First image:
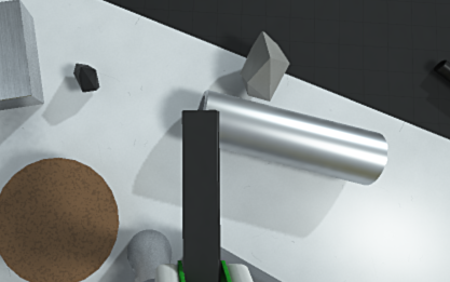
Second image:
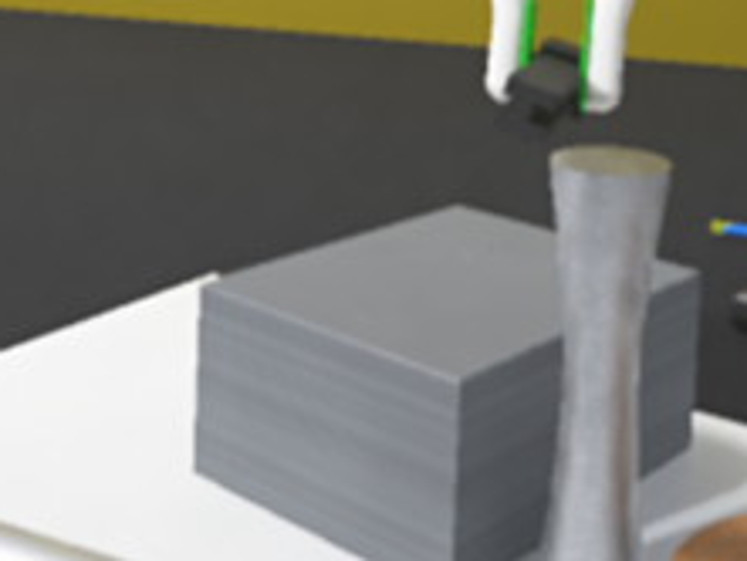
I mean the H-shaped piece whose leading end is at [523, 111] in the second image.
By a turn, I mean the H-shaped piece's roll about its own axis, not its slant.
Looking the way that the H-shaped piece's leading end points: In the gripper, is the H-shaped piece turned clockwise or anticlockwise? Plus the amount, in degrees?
anticlockwise, 16°
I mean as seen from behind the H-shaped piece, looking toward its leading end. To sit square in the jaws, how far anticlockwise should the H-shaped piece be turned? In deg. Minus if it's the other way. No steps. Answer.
-16
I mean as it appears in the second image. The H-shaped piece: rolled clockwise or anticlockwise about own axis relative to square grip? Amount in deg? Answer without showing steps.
clockwise, 16°
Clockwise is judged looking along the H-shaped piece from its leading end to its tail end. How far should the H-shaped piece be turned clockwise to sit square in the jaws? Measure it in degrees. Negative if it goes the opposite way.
-16
